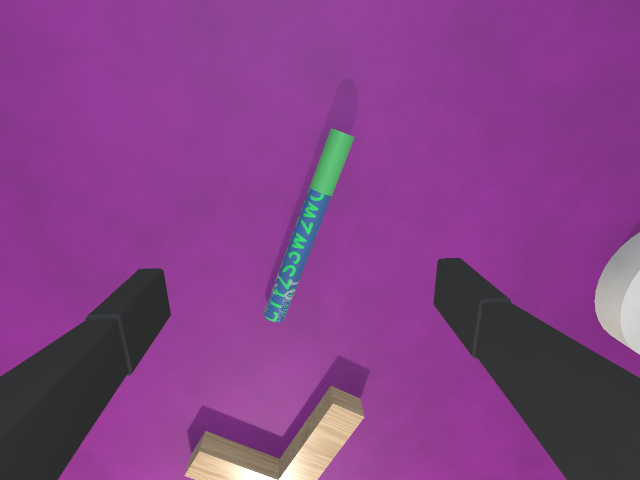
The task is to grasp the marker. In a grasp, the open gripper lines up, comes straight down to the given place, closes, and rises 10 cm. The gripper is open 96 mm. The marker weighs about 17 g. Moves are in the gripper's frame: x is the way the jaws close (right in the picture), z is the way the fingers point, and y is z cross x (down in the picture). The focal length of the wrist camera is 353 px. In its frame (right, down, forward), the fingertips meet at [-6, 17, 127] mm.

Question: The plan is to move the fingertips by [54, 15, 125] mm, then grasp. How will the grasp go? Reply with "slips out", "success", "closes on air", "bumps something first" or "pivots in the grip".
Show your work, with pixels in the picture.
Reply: Open fingertips: [310, 229] and [443, 225]
Their height above the table: 2 mm
Way in: a finger hits the marker at [310, 223].
Answer: bumps something first
